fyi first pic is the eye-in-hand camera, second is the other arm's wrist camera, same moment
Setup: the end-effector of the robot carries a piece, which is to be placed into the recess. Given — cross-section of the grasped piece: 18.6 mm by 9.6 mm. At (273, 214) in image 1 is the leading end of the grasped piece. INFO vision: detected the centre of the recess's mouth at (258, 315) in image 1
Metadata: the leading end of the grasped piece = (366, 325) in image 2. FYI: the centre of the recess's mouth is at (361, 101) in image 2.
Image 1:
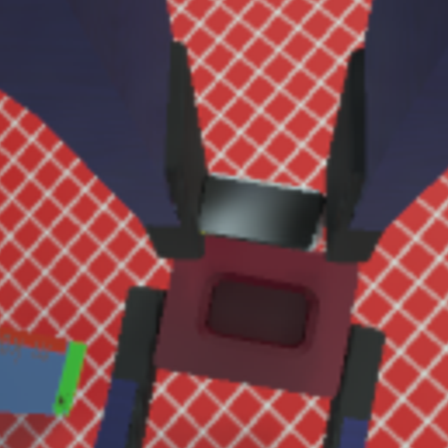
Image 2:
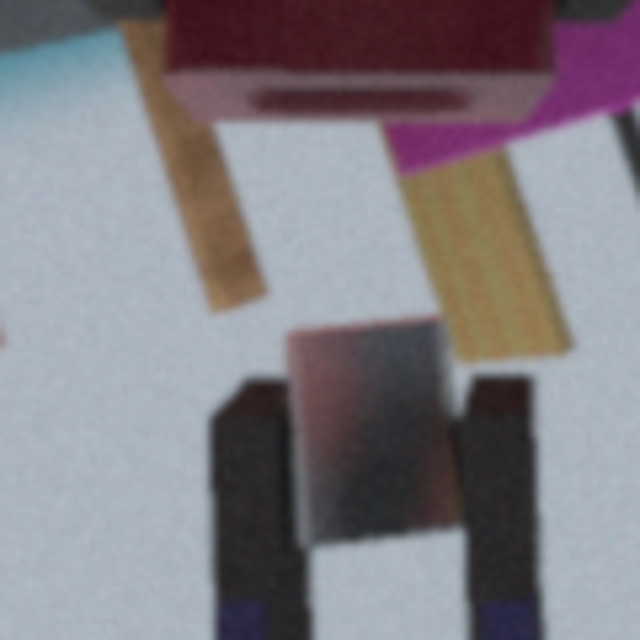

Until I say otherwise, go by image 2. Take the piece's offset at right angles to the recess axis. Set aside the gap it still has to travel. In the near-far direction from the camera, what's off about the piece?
It's too far from the camera.
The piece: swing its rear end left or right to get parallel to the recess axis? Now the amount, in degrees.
left, 5 deg
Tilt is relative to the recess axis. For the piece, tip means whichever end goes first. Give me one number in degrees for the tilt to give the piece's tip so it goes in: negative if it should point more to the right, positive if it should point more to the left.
-5°
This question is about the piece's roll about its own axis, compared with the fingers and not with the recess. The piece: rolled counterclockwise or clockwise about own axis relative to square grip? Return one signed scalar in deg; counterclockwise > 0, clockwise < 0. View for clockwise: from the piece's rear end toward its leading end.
-8
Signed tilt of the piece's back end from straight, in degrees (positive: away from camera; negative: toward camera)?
-5°
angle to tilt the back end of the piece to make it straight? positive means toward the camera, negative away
-5°
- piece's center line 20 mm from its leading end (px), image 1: (261, 212)
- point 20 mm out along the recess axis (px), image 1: (257, 320)
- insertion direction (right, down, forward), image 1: [-0.09, 0.01, 1.00]
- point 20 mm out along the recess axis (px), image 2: (360, 294)
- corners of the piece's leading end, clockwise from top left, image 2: (288, 330), (442, 314), (440, 321), (294, 336)
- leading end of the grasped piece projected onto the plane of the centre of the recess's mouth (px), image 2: (367, 130)
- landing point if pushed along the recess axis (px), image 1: (272, 222)
